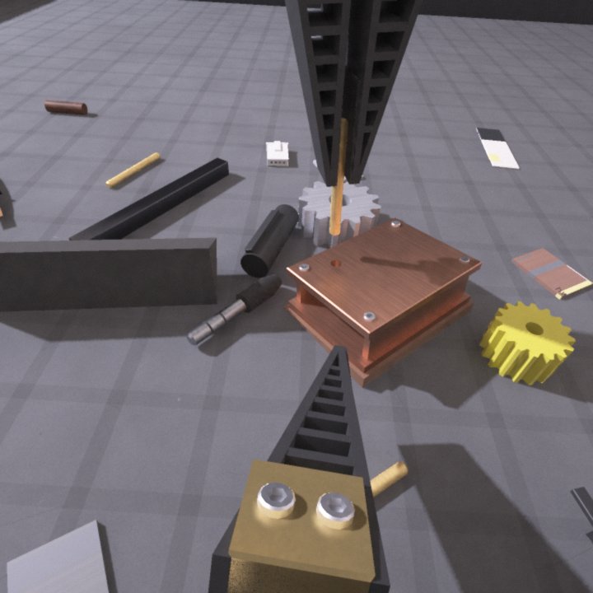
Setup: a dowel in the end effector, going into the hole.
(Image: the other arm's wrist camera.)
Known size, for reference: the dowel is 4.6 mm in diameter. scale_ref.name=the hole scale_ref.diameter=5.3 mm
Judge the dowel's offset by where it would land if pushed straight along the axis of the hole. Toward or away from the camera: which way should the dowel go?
Toward the camera

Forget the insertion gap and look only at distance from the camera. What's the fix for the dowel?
Move it toward the camera.

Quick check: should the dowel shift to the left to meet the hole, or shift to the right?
It should shift to the right.

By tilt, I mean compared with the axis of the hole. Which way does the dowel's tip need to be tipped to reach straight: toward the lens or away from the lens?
Toward the lens, by 3°.
